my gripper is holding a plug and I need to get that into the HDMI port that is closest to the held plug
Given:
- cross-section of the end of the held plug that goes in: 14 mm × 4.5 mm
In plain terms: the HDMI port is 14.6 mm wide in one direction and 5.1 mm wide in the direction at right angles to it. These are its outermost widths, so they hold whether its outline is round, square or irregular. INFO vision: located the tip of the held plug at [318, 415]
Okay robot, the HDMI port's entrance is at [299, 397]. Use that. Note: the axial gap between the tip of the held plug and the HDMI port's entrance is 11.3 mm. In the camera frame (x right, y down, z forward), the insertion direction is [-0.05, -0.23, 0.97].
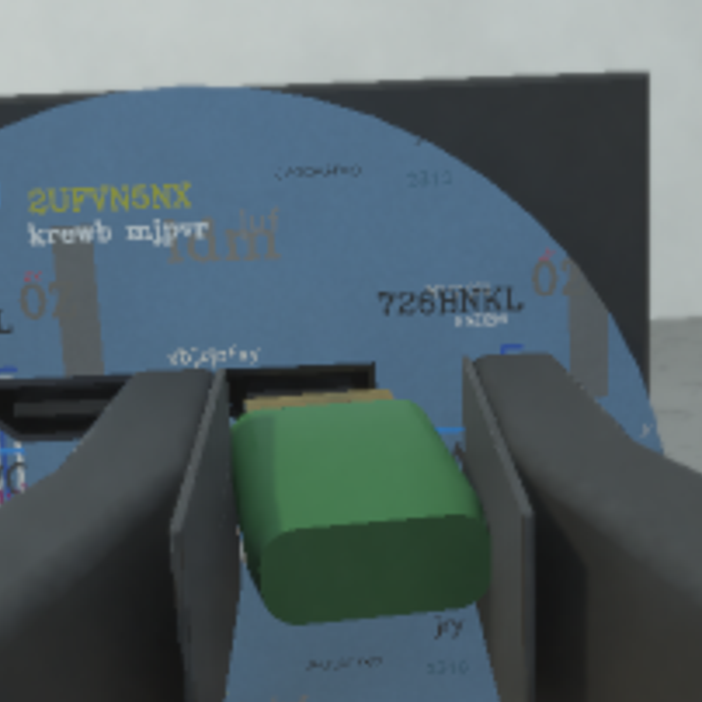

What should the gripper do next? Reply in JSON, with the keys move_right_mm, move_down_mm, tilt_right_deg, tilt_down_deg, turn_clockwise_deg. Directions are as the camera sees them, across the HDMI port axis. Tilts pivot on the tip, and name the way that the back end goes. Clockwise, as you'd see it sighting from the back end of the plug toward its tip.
{"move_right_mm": -2.1, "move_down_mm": 0.0, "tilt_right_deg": -7, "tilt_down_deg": -8, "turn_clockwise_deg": 0}
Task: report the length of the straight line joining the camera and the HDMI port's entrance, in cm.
15.0 cm
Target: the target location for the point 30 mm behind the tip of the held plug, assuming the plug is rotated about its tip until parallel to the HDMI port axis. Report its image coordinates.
[313, 481]
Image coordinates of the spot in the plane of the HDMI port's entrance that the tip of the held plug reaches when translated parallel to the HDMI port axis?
[319, 397]
